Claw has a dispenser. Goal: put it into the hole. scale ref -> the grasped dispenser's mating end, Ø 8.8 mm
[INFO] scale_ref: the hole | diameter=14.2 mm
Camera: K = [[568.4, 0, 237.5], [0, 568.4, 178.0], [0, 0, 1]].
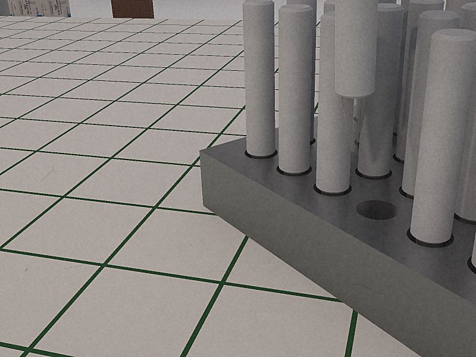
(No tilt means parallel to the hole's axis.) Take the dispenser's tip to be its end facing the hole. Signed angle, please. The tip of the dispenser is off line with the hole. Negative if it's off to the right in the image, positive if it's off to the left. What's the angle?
-2°
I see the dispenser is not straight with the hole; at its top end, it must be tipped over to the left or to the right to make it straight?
It must be tipped to the right.
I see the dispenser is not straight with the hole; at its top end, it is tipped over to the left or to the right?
It is tipped to the left.
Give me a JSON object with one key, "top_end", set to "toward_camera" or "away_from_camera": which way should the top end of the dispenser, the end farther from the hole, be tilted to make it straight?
{"top_end": "away_from_camera"}
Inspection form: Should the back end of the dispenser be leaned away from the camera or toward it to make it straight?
The back end should be leaned 3° away from the camera.
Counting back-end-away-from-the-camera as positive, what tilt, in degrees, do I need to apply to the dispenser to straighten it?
3 degrees
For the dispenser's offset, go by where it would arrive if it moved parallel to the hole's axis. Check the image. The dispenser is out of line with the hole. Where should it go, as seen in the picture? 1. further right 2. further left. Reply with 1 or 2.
1
